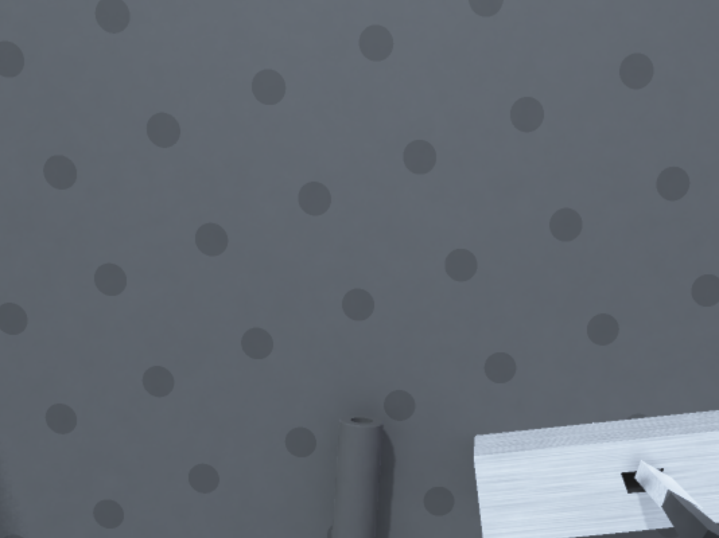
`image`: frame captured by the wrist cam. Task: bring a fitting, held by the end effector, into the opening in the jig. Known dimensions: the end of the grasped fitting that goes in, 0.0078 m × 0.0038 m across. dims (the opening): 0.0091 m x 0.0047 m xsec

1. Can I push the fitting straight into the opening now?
Not yet. Tilt the fitting's tail end 5 degrees left, pivoting on its tip. Turn it 37 degrees counterclockwise, as seen from its tail end. Move the fitting 1 mm left and 2 mm toward the bottom of the picture. Then push it straight in.

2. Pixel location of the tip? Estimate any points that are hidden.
x=651, y=476

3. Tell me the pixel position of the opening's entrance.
x=642, y=481

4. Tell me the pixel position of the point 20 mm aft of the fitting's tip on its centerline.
x=681, y=509

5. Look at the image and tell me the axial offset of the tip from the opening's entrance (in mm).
2

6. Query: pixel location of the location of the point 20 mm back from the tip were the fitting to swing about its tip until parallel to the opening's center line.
x=672, y=509

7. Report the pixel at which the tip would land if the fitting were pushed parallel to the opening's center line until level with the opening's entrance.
x=649, y=473

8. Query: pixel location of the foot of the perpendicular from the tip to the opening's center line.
x=644, y=484
